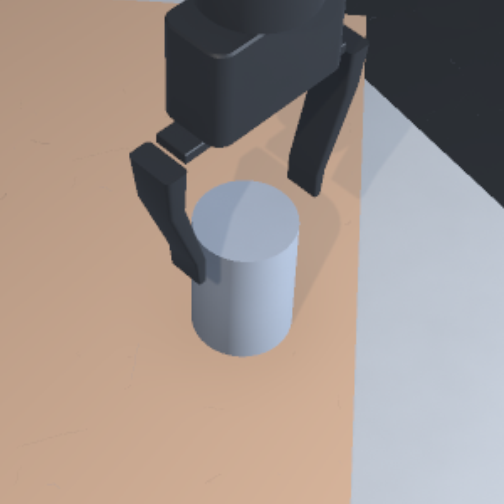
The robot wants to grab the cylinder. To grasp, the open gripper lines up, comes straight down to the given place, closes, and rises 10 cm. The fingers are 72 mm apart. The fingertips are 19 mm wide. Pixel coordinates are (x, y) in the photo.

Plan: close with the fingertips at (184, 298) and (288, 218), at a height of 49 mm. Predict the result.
It's held firmly, and lifts cleanly.
